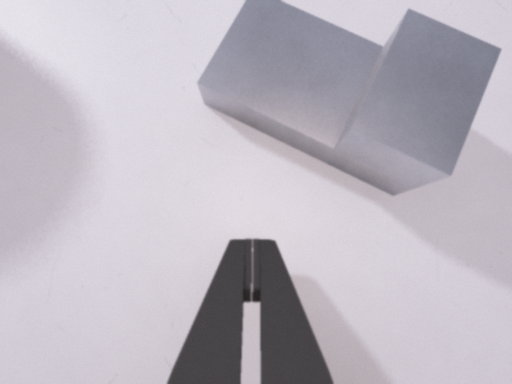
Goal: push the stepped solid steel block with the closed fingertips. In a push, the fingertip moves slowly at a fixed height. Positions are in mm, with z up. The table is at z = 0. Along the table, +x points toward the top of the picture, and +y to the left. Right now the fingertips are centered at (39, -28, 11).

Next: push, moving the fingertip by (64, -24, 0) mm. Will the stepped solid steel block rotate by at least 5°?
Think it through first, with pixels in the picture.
The push goes from (252, 245) to (313, 82).
In the picture, it goes mostly up.
The center of mass is at (345, 95). Projected to the push's height, it's at (343, 99).
The push's line passes left of the center of mass.
Pushing up, left of the center of mass, turns it clockwise.
Answer: Yes.
